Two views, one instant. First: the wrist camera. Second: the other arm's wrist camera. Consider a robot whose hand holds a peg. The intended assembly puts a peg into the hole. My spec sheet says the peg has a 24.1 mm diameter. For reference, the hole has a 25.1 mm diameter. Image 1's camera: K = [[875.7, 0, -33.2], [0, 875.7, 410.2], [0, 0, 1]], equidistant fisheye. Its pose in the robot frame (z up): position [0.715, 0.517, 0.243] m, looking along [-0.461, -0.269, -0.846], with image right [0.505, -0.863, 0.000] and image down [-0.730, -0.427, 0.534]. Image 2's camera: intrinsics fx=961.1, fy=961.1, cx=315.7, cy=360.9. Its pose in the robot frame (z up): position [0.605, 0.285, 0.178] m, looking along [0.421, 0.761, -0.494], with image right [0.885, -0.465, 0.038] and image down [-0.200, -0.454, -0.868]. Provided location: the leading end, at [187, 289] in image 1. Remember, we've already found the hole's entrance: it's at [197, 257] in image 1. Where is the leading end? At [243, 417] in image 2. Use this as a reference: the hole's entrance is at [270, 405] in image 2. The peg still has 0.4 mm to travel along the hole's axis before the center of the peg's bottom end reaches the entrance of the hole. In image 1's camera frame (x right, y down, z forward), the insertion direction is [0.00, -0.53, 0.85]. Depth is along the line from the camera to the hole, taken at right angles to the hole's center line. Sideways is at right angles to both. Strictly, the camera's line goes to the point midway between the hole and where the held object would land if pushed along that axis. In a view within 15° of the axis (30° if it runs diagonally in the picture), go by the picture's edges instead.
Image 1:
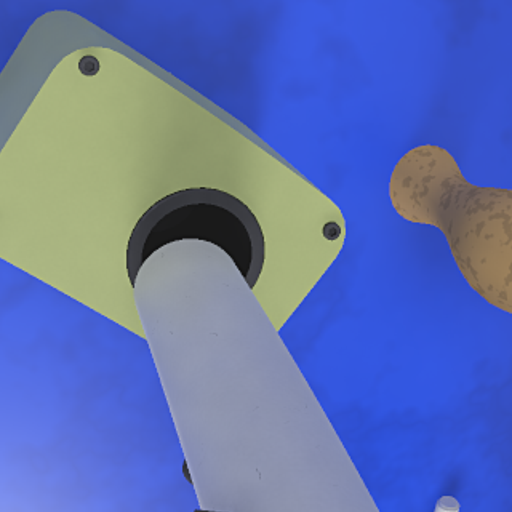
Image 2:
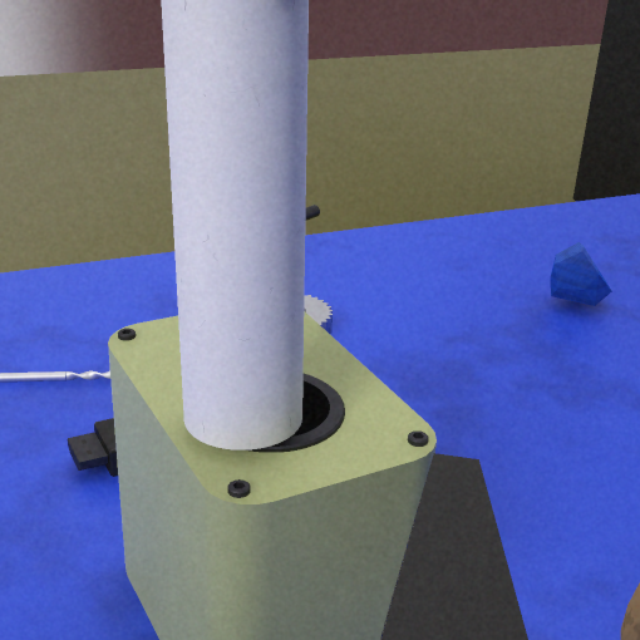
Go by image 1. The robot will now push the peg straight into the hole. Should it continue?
Not yet. Shift the peg 5.5 mm right and 5.4 mm towards the camera. Then guide it straight in.
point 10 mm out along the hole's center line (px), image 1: [208, 276]
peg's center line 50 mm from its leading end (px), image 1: [242, 410]
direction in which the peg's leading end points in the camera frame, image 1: [0.02, -0.53, 0.85]
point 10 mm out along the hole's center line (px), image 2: [271, 363]
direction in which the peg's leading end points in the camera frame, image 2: [-0.02, 0.88, 0.48]
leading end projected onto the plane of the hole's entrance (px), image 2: [243, 418]
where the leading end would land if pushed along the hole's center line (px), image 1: [186, 289]
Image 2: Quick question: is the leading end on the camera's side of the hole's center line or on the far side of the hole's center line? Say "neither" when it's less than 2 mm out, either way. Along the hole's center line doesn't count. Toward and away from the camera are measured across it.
camera's side
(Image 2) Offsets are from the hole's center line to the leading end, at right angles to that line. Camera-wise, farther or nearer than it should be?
Nearer
